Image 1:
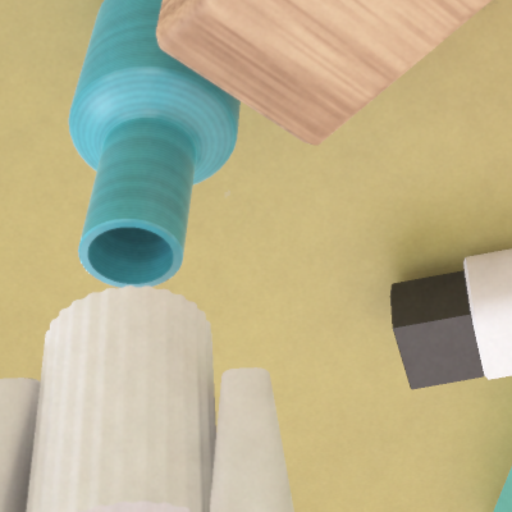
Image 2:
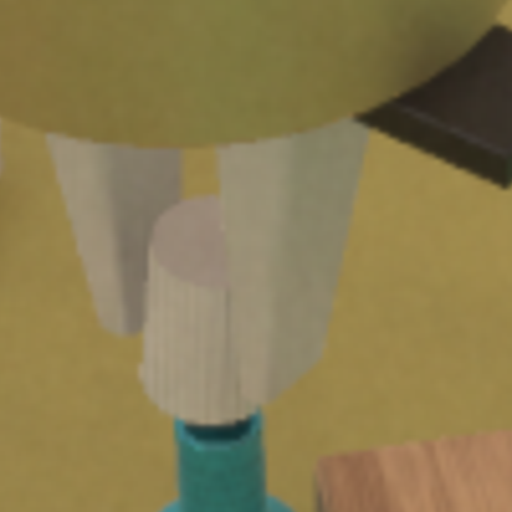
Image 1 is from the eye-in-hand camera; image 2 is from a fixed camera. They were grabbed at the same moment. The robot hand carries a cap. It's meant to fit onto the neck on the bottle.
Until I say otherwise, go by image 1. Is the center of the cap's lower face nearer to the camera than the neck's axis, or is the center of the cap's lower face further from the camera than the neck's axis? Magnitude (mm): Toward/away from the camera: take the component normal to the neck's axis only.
Further, 2.4 mm
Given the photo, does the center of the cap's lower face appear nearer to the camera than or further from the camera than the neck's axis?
Further
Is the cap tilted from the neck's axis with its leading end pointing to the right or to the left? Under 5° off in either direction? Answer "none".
Left
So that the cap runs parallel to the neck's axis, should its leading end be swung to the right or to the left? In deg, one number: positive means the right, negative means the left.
+6
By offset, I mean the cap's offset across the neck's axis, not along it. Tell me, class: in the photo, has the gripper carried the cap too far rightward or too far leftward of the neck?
It has carried it too far rightward.
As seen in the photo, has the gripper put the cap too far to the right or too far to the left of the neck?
It has put it too far to the right.
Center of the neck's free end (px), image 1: (130, 256)
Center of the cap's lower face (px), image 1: (129, 340)
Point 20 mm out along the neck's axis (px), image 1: (103, 403)
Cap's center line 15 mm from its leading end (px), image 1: (126, 460)
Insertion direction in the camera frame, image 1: [-0.09, -0.60, 0.80]
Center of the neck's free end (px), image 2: (219, 419)
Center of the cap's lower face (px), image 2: (209, 377)
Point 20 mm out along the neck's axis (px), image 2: (213, 306)
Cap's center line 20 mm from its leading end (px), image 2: (217, 268)
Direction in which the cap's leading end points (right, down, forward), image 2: [-0.13, 0.77, 0.62]
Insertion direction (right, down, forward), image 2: [-0.04, 0.82, 0.58]
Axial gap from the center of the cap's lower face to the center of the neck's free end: 10.0 mm
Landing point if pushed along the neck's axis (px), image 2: (211, 433)
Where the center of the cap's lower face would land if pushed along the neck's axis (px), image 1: (141, 271)
